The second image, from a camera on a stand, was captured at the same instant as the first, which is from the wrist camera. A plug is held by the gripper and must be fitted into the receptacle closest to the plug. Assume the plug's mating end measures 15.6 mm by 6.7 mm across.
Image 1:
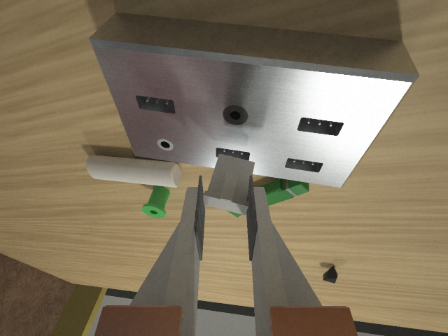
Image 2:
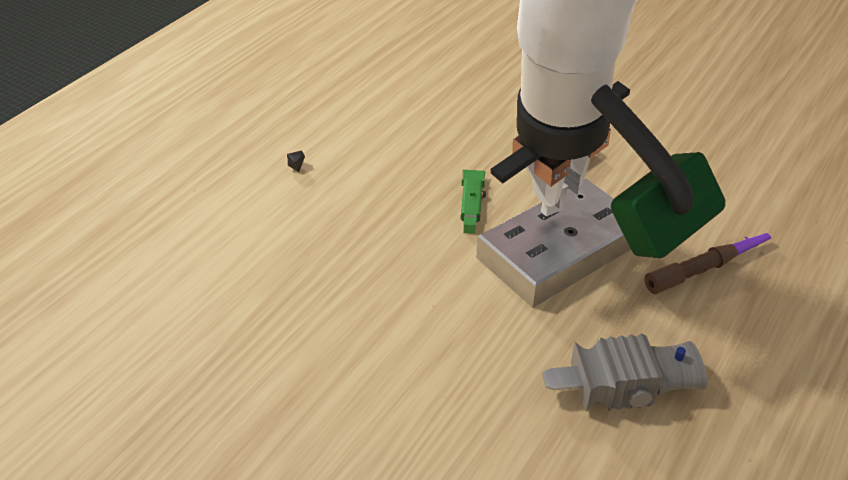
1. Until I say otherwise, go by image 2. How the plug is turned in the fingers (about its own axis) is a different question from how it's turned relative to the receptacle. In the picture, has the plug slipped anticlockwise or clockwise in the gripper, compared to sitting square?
clockwise
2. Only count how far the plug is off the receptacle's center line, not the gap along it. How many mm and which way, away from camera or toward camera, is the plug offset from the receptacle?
5.6 mm toward the camera.
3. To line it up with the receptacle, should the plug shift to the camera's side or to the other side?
the other side
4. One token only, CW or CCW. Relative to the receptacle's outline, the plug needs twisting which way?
CCW
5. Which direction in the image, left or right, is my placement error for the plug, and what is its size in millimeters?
Right, 2.2 mm
